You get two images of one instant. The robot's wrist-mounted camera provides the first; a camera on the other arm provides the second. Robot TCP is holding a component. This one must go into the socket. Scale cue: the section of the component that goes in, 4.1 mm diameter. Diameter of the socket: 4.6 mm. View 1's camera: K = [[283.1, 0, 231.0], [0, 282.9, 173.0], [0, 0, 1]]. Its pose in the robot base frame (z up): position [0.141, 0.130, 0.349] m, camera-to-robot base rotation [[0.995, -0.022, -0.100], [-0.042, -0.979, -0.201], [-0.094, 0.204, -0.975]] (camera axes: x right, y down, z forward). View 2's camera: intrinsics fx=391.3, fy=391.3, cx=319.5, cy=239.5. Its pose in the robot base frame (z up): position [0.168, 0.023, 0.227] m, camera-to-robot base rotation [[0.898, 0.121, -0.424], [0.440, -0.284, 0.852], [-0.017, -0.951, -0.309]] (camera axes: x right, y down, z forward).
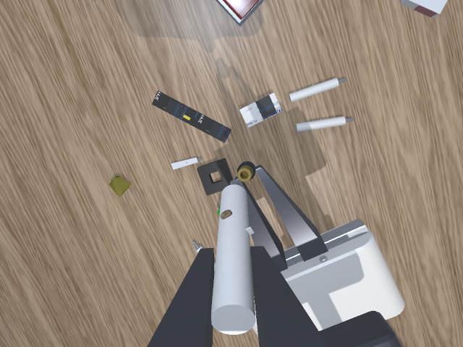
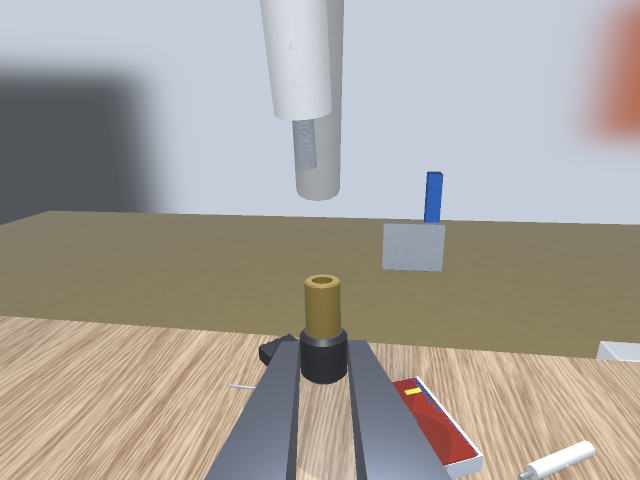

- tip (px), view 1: (234, 183)
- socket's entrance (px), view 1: (244, 175)
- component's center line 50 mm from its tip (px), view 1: (233, 256)
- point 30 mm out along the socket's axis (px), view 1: (238, 184)
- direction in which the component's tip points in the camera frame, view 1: [0.01, -0.44, 0.90]
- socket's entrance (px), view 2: (322, 280)
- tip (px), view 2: (307, 166)
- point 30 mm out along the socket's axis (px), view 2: (319, 144)
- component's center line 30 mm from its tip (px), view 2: (293, 3)
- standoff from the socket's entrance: 25 mm
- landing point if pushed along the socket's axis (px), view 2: (311, 278)
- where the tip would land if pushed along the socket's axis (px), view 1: (239, 175)
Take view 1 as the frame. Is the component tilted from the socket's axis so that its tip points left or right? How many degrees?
left, 6.4 deg
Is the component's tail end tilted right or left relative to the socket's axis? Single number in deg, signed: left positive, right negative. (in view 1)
-6.4
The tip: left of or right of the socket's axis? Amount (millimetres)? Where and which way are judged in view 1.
left, 3 mm
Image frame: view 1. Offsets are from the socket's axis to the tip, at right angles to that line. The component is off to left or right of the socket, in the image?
Left
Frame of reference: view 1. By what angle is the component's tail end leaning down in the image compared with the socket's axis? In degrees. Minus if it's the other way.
+17.7
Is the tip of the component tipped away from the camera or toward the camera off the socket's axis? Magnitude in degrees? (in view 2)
away, 18.7 deg
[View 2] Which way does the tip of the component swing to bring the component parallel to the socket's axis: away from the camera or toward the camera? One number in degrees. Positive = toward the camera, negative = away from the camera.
+18.7
